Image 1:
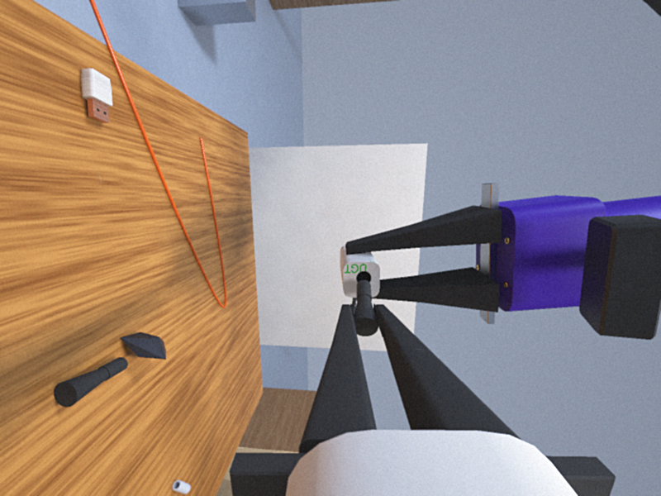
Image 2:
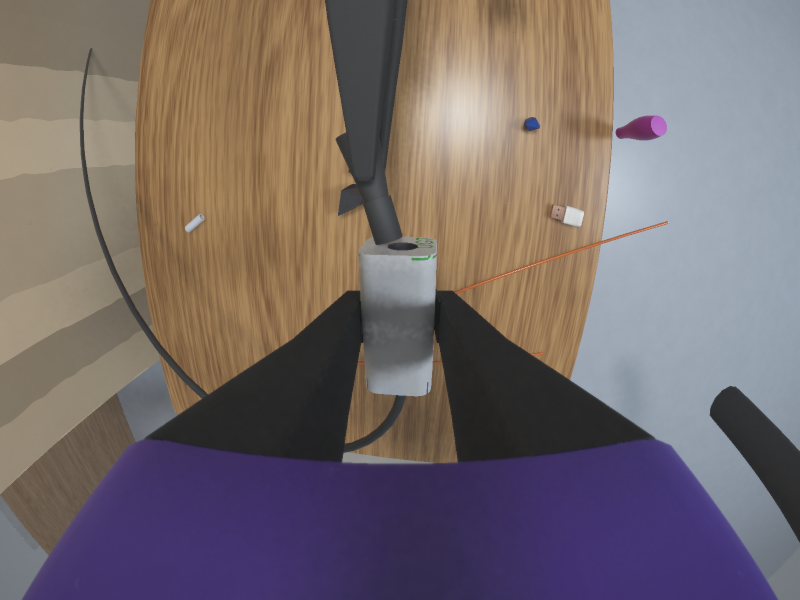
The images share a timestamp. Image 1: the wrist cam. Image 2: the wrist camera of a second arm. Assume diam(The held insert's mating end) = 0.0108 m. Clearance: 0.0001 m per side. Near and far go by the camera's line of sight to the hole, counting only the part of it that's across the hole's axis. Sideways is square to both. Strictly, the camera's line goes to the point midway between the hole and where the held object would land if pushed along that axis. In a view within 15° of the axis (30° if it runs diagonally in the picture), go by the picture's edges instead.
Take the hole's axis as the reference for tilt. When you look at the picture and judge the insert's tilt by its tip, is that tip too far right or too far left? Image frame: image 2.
The tip is too far right.

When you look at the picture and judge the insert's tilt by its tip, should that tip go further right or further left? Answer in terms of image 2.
The tip should go further left.

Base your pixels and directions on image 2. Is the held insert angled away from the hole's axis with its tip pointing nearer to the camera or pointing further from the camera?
nearer

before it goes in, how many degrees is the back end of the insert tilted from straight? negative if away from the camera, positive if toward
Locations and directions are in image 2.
-7°

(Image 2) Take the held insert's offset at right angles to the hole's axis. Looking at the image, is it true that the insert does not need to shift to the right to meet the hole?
No

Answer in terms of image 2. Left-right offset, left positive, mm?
5.0 mm
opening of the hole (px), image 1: (363, 278)
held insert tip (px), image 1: (363, 285)
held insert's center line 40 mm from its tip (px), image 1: (364, 324)
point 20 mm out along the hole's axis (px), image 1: (367, 287)
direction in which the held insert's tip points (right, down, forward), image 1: [0.11, -0.52, 0.85]
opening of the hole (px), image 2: (402, 246)
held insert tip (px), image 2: (389, 240)
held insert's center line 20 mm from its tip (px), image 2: (373, 189)
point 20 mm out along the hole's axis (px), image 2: (402, 193)
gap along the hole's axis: 2.0 mm
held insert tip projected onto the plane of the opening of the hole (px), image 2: (389, 245)
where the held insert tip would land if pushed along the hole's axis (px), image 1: (363, 284)
